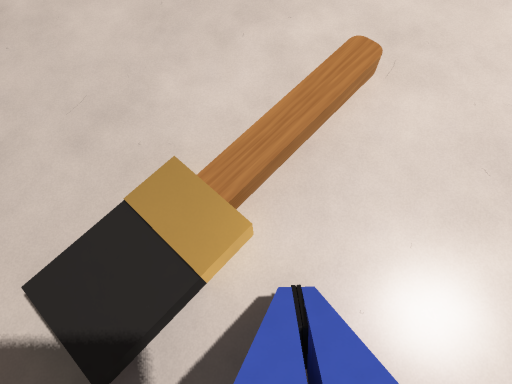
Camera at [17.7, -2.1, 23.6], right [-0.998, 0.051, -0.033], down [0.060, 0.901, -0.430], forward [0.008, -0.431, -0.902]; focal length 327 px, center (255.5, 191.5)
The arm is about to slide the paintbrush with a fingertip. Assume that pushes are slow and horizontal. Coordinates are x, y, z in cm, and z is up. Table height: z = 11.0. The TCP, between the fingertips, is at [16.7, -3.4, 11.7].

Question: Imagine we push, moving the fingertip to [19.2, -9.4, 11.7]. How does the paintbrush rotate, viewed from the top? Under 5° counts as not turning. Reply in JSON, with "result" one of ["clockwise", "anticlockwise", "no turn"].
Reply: {"result": "anticlockwise"}
